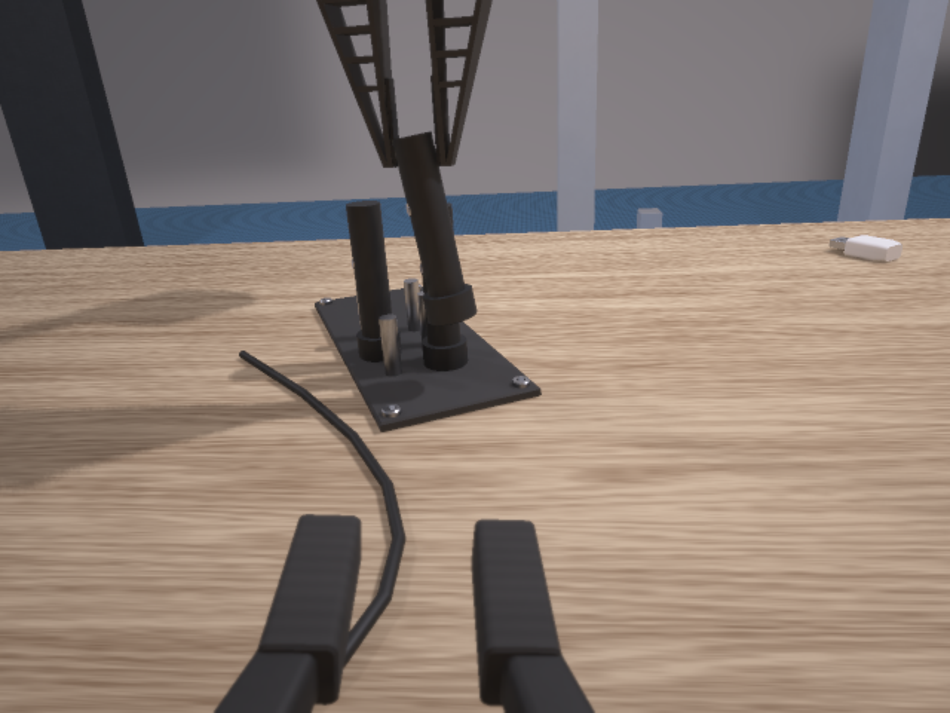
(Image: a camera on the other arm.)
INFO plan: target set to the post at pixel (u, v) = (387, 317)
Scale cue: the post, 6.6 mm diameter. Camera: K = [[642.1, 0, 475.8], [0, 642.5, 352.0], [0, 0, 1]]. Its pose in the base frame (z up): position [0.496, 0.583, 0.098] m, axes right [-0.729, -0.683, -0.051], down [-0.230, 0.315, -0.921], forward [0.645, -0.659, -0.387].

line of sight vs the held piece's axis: 74°
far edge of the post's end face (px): [387, 314]
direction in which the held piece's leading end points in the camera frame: [0.20, 0.92, 0.33]
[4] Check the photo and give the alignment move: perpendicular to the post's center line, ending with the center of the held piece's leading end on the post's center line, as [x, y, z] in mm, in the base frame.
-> [27.5, 7.8, 0.0]
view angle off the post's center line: 71°
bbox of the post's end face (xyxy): [378, 314, 396, 320]
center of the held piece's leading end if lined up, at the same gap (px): [386, 308]
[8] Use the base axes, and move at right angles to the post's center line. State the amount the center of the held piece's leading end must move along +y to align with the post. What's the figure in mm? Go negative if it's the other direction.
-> 7.8
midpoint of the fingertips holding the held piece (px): [419, 166]
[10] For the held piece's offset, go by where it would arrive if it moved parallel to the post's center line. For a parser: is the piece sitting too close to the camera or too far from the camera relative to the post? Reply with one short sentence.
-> It is too close to the camera.
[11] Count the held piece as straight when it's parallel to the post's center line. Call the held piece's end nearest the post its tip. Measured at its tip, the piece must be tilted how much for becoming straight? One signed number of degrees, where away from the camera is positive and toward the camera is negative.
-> +4°
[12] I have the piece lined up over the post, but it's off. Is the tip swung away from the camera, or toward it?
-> Toward the camera.
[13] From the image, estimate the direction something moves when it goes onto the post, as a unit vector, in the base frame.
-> [0.00, 0.00, -1.00]
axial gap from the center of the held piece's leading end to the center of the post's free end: 3.4 mm
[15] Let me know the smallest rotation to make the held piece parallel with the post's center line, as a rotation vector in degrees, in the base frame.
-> [4, -8, 0]
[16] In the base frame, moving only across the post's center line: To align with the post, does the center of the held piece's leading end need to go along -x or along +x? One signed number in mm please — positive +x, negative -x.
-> 27.5
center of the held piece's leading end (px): [452, 317]
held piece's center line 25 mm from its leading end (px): [437, 248]
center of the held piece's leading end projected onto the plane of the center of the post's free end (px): [453, 326]
